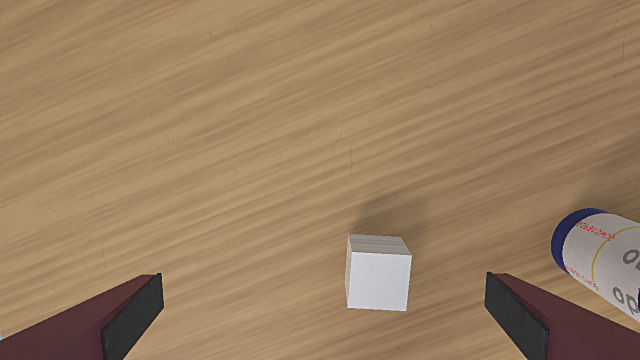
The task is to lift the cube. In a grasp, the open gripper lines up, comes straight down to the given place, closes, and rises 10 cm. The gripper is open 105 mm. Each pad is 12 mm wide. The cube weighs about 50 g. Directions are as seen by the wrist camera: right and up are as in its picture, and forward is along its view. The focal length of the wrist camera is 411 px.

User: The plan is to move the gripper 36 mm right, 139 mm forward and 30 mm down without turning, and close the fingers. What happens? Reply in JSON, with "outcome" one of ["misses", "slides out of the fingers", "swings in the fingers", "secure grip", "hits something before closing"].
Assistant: {"outcome": "secure grip"}

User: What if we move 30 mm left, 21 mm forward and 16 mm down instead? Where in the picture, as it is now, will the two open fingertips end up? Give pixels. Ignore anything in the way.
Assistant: [105, 317] and [384, 316]

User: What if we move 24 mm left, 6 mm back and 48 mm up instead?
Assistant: [80, 140] and [416, 138]

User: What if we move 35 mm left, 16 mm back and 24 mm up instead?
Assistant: [21, 222] and [386, 220]

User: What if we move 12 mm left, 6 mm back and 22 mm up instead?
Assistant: [117, 225] and [453, 224]

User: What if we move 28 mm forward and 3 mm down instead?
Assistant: [189, 279] and [456, 278]

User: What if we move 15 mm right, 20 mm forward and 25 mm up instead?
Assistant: [223, 209] and [502, 207]

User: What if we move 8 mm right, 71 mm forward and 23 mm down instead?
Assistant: [234, 298] and [444, 297]
